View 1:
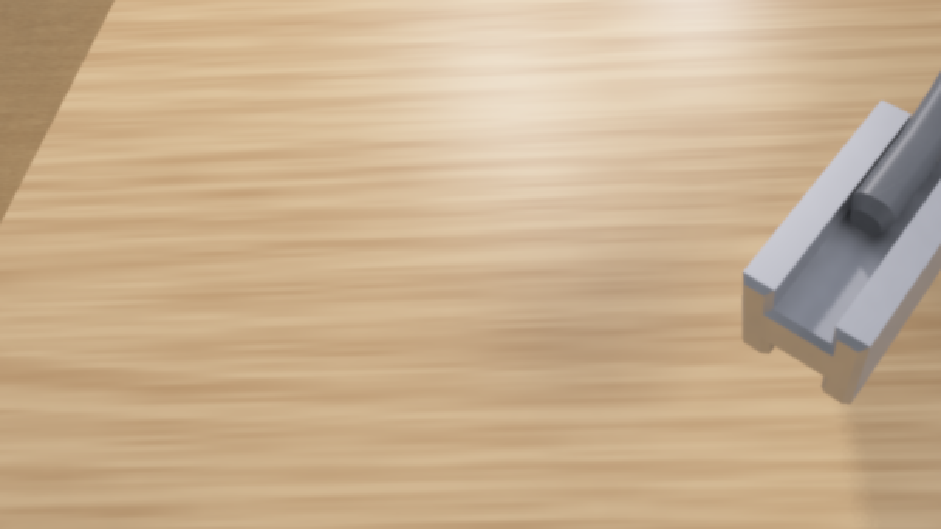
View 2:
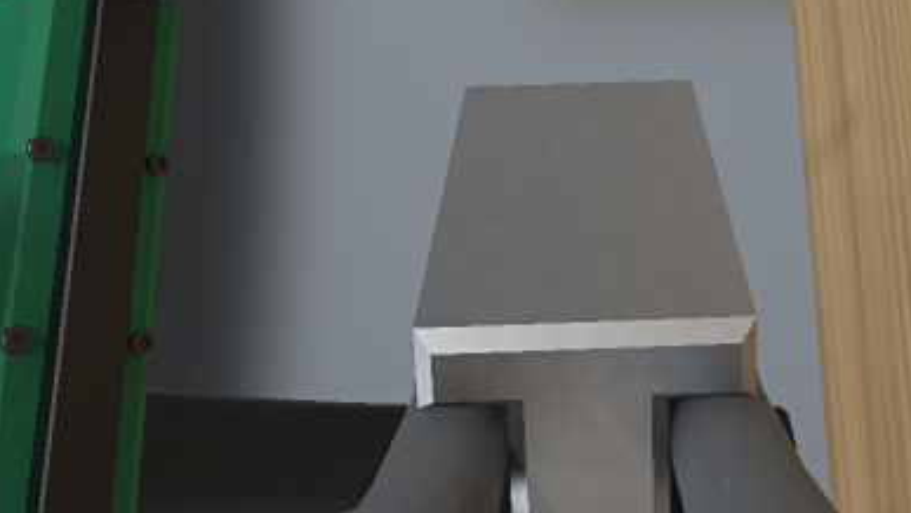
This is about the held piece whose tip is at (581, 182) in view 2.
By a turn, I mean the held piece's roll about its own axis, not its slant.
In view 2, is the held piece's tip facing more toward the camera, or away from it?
away
